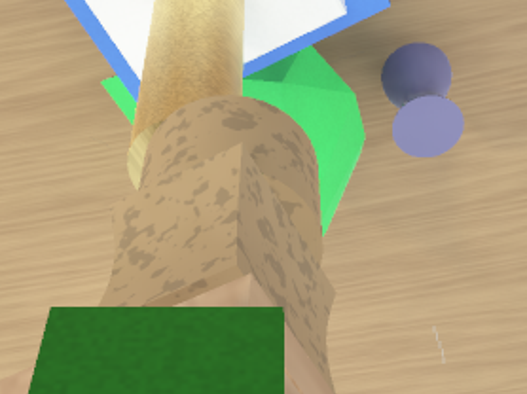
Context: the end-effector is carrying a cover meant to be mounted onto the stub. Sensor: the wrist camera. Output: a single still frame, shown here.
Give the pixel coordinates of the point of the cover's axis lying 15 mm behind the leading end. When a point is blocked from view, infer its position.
[227, 236]

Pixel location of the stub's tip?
[184, 166]

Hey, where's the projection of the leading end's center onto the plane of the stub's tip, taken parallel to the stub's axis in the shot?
[231, 168]

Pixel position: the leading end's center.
[231, 172]

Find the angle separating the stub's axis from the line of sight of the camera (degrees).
34°

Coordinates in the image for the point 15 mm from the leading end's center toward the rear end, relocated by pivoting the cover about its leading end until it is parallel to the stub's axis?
[228, 240]

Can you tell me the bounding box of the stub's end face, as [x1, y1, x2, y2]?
[127, 117, 240, 212]

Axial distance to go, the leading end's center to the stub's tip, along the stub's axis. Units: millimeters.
1.1 mm

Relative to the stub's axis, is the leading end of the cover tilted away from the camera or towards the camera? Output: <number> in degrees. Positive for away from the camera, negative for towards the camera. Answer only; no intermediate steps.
2

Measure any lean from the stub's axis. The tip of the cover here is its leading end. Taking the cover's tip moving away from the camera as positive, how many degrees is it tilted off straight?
2°

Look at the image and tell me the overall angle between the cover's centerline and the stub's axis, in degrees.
2°
